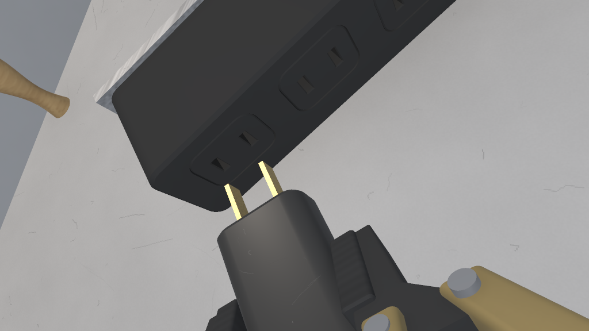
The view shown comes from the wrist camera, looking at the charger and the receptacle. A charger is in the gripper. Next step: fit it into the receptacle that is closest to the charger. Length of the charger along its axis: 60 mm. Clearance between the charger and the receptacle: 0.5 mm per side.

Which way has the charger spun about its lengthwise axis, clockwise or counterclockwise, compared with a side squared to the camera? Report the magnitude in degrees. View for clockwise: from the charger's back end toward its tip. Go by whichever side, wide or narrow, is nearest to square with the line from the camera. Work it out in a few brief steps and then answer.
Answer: Across its tip, its midline runs from x=229, y=188 to x=267, y=163
Square to the camera, that would run from x=226, y=185 to x=269, y=167
So it's rolled about 20° counterclockwise
Answer: 20° counterclockwise
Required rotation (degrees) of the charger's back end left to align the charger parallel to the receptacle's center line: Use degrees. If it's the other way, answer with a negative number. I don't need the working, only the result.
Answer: -9
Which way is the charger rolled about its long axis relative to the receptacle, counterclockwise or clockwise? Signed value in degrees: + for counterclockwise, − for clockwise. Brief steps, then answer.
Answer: Across its tip, its midline runs from x=229, y=188 to x=267, y=163
Matched to the receptacle, that would run from x=230, y=188 to x=266, y=163
So it's rolled about 2° clockwise
Answer: -2
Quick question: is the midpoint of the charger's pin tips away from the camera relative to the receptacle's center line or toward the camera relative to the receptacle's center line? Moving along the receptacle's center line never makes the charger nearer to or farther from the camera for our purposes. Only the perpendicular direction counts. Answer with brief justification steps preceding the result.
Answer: Tip at x=248, y=176, receptacle at x=234, y=151
Gap along the axis ≈ 12.9 mm
Pushed straight in, it lands at x=230, y=149
Its miss has a component of 4.9 px toward the camera
Scale that way ≈ 1.98 px/mm
Offset = 4.9 / 1.98 = 2.5 mm
Answer: Toward
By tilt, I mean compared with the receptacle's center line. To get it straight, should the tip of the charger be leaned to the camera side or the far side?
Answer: Lean it 3° to the far side.
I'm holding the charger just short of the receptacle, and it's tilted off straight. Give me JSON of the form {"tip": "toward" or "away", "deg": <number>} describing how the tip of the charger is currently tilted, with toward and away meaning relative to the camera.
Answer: {"tip": "toward", "deg": 3}
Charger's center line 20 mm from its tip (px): x=271, y=231
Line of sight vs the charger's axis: 58°
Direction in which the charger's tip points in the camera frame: [-0.39, -0.76, 0.51]
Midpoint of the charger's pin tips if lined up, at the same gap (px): x=252, y=178
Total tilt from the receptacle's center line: 9°
